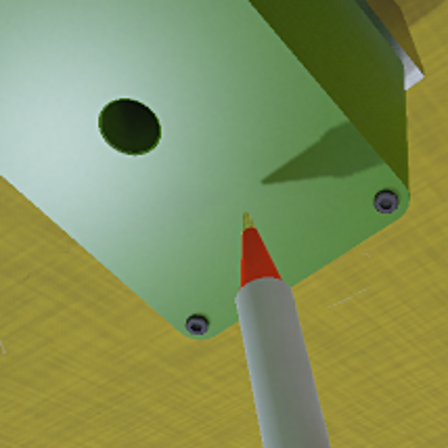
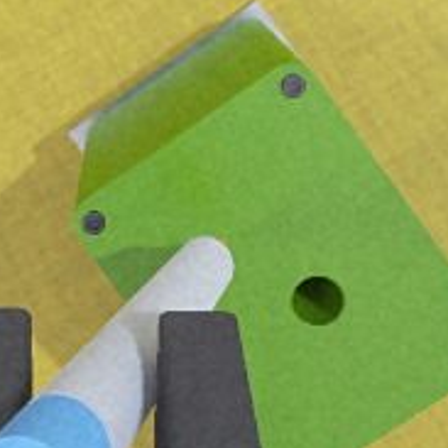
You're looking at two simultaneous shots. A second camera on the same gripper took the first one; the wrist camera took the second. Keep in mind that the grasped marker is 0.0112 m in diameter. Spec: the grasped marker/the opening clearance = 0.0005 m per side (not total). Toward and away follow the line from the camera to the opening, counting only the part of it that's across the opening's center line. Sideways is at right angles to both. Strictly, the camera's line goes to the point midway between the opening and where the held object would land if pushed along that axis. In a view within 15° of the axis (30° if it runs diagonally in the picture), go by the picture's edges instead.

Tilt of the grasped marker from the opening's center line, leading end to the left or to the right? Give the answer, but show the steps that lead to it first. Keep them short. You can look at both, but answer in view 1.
Leading end at [245, 213]
50 mm back along its center line: [286, 400]
If it were straight, that would be at [209, 368]
The difference has a component of 87.0 px to the right
At about 5.75 px/mm, that's 87.0 / 5.75 = 15.1 mm
Its back end leans asin(15.1 / 50) = 18° that way, so its leading end points to the left
Final answer: Left

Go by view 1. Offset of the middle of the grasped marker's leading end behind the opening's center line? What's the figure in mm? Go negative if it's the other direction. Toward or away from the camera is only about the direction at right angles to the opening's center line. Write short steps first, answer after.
View 1: leading end at [245, 213], opening at [129, 127]
View 2: leading end at [223, 242], opening at [318, 302]
Let g be the gap along the axis, d the offset away from view 1's camera, and s the offset to the right in view 1
s ≈ 28.4 mm
In view 1 it looks 4.8 mm out along the axis: 0.5 g + 0.86 d - 0.12 s = 4.8
In view 2 it looks -19.0 mm out along the axis: 0.46 g - 0.57 d - 0.68 s = -19.0
Solving: g = 7.3 mm, d = 5.3 mm
Final answer: 5.3

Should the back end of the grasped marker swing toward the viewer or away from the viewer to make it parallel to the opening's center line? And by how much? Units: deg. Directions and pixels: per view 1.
Toward, 4°
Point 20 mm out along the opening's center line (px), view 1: [106, 174]
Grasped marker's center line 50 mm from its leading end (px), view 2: [183, 293]
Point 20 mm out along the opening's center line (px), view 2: [337, 345]
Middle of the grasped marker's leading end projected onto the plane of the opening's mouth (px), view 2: [219, 230]
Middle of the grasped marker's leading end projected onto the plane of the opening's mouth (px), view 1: [250, 196]
